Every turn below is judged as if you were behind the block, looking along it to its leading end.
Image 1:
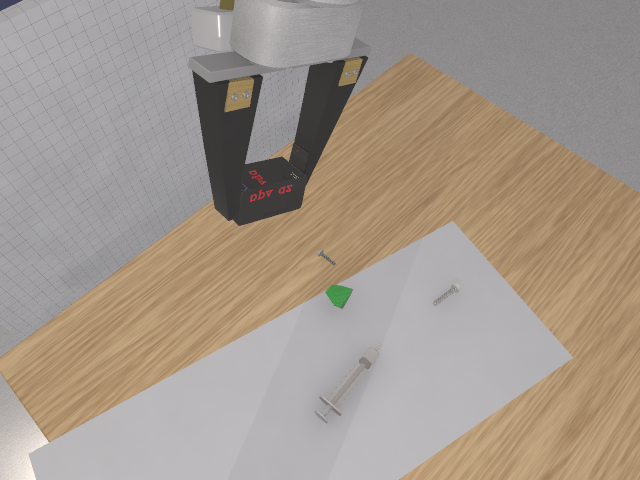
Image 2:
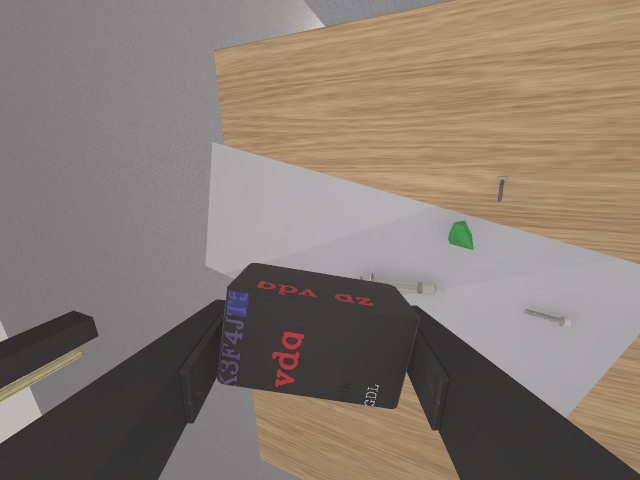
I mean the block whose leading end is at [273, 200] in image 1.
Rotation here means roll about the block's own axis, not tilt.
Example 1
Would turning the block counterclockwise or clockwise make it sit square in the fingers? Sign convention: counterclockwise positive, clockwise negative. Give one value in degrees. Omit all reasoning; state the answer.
-0.3
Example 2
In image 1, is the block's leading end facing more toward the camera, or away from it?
Toward
